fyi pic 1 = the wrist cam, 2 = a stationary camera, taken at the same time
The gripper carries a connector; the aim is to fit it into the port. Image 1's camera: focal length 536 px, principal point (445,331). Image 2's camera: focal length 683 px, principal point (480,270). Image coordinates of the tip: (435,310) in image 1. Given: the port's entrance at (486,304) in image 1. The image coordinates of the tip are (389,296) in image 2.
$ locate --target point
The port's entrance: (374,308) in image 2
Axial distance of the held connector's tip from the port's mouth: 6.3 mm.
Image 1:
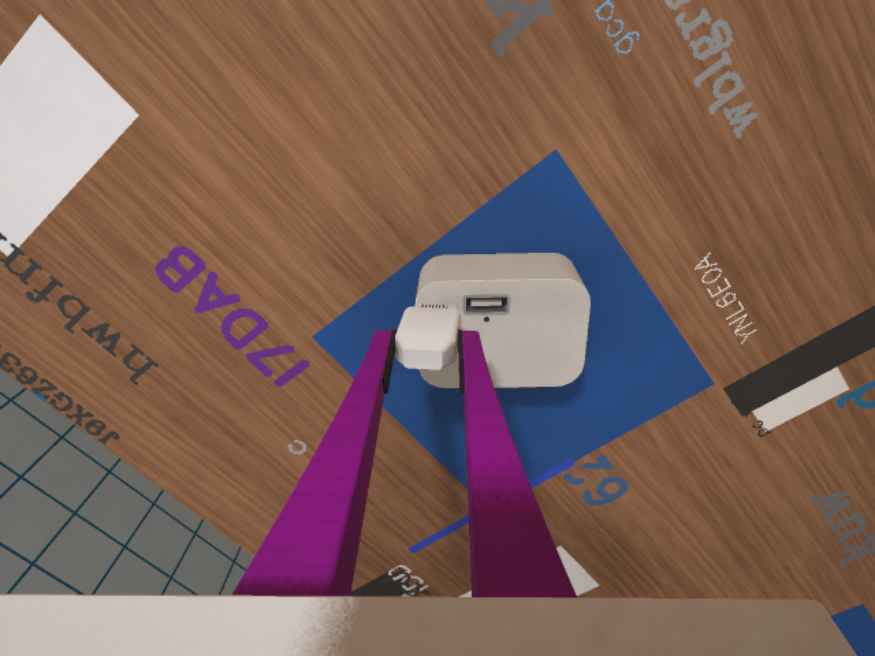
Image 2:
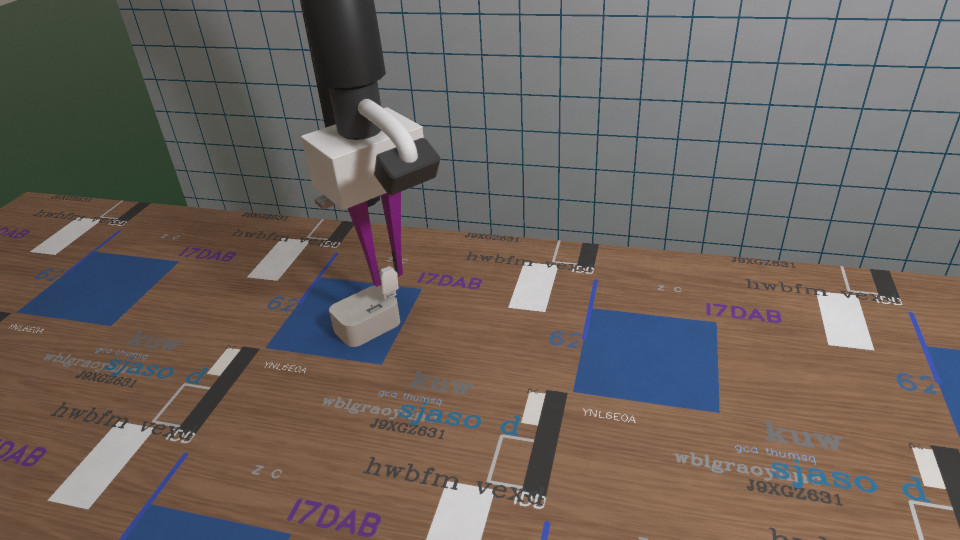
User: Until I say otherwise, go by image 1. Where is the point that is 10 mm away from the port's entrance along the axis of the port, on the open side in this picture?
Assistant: (487,317)
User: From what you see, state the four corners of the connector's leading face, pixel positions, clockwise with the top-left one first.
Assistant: (415,303), (455,305), (455,318), (415,316)
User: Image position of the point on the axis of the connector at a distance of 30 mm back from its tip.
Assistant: (423,355)
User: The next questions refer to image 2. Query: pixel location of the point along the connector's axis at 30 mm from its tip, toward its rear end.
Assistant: (387,271)
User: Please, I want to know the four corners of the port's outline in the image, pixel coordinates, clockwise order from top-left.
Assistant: (366,310), (379,304), (382,306), (369,312)
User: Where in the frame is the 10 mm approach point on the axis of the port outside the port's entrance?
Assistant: (373,300)
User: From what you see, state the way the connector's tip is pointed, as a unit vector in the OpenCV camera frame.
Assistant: [0.00, 0.85, 0.53]
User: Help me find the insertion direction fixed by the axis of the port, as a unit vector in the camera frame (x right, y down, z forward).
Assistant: [0.05, 0.82, 0.58]
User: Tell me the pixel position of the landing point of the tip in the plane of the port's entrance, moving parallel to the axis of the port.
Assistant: (390,301)
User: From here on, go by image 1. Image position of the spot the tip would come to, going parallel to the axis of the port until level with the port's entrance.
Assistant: (436,303)
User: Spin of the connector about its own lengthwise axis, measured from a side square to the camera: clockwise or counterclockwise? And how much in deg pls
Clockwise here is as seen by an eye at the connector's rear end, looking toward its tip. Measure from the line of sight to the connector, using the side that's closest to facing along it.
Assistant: counterclockwise, 13.3°
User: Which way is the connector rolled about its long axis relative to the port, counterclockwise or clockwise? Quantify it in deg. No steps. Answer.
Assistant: clockwise, 2.0°
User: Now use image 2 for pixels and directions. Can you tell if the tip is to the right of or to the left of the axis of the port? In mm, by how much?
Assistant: right, 16 mm
